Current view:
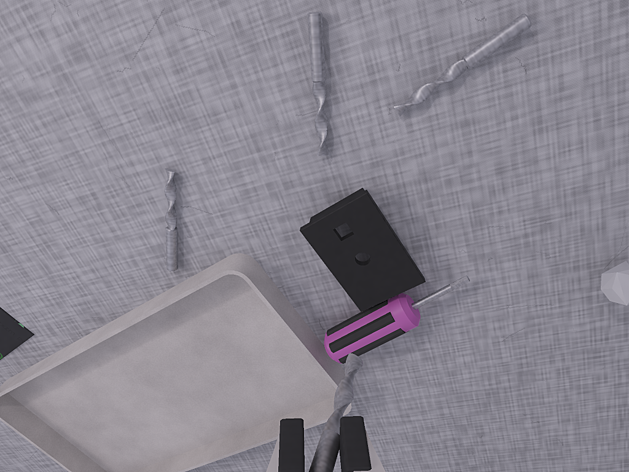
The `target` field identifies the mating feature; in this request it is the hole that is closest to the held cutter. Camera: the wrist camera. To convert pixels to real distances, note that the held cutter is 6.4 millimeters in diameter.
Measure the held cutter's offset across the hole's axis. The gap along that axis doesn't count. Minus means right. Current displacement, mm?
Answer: 3 mm
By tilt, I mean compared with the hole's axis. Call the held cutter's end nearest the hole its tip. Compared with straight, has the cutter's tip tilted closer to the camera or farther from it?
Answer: Farther from the camera.
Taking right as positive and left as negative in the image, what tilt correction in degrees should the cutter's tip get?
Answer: -11°
